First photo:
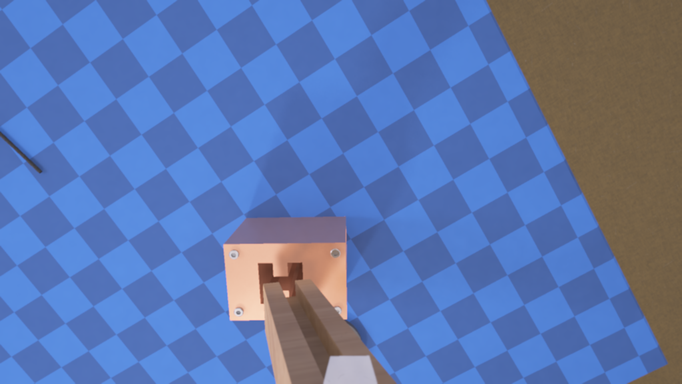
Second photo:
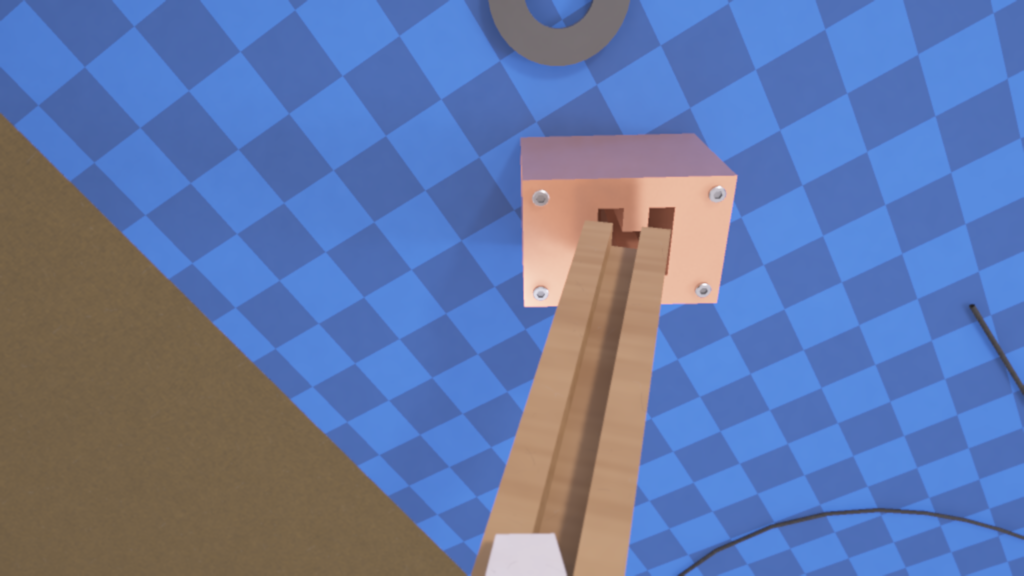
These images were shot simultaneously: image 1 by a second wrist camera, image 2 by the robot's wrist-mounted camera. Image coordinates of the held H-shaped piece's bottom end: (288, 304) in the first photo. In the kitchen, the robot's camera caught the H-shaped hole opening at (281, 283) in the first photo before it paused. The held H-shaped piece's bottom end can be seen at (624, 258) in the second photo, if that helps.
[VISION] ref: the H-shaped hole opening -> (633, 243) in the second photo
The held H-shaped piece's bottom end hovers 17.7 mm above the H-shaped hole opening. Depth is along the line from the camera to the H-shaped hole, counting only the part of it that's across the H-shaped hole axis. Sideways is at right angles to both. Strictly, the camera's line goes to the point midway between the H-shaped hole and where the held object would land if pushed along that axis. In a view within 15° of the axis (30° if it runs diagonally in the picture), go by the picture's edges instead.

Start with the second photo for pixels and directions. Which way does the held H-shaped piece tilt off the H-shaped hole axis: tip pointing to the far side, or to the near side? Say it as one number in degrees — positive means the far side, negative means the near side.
-5
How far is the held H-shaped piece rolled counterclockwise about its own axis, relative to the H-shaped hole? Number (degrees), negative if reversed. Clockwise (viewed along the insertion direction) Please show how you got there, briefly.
Across its tip, its midline runs from (583, 253) to (665, 263)
Matched to the H-shaped hole, that would run from (583, 253) to (665, 263)
So it's rolled about 0°
Answer: 0
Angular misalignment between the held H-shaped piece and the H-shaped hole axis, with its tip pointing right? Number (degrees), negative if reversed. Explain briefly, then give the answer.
Tip at (624, 258)
50 mm back along its center line: (596, 387)
If it were straight, that would be at (661, 358)
The difference has a component of 73.1 px left
At about 4.47 px/mm, that's 73.1 / 4.47 = 16.4 mm
Its tail end leans asin(16.4 / 50) = 19° that way, so its tip points right
Answer: 19
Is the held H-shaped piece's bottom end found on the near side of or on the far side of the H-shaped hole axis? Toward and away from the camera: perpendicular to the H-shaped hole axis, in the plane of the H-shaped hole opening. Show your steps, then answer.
The second photo: tip at (624, 258), H-shaped hole at (633, 243)
The first photo: tip at (288, 304), H-shaped hole at (281, 283)
Let g be the gap along the axis, d the offset away from the second photo's camera, and s the offset to the right in the second photo
s ≈ -4.4 mm
In the second photo it looks 3.1 mm out along the axis: 0.45 g + 0.89 d + 0.02 s = 3.1
In the first photo it looks 8.7 mm out along the axis: 0.45 g - 0.63 d + 0.63 s = 8.7
Solving: g = 17.9 mm, d = -5.4 mm
Answer: Near side
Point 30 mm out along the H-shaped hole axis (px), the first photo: (271, 311)
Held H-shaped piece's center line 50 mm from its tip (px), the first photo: (304, 341)
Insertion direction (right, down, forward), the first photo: [0.02, -0.22, 0.98]
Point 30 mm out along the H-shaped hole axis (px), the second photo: (653, 288)
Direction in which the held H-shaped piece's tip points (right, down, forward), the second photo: [0.27, -0.63, 0.73]
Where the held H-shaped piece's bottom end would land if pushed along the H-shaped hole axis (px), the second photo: (615, 234)
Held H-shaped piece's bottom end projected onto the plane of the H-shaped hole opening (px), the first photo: (292, 288)
